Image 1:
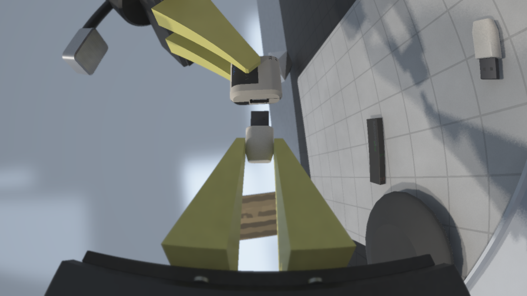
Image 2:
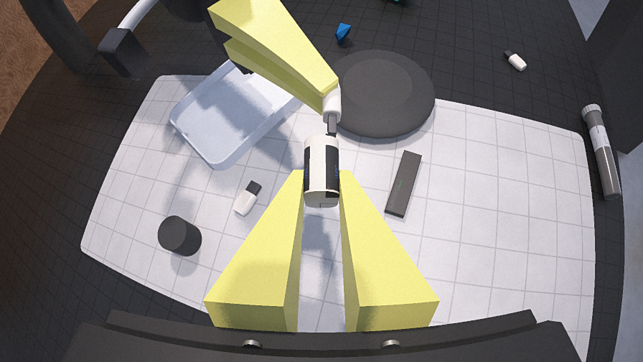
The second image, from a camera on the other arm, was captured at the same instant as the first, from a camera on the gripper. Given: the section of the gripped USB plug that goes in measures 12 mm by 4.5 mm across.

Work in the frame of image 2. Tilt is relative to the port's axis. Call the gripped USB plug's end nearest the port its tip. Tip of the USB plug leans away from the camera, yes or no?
Yes

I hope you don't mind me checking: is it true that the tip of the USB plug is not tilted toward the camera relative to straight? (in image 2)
Yes

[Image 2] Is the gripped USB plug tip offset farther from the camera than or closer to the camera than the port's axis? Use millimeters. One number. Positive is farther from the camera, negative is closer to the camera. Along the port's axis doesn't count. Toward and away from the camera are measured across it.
+0.2

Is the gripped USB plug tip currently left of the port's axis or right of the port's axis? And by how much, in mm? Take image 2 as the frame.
Right, 4.0 mm

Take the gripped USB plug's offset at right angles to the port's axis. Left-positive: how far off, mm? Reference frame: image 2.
-4.0 mm
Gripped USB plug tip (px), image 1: (260, 112)
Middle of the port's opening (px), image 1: (259, 100)
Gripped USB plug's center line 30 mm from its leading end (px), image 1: (259, 155)
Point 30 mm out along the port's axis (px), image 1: (261, 143)
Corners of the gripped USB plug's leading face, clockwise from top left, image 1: (250, 110), (269, 110), (269, 113), (251, 113)
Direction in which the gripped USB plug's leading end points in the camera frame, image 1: [0.01, -0.95, 0.32]
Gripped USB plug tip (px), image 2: (331, 137)
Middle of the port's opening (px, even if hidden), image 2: (324, 147)
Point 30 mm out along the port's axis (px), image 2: (324, 101)
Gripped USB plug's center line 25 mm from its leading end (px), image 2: (331, 98)
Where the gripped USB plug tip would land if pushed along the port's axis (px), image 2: (332, 147)
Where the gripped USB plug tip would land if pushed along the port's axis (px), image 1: (259, 103)
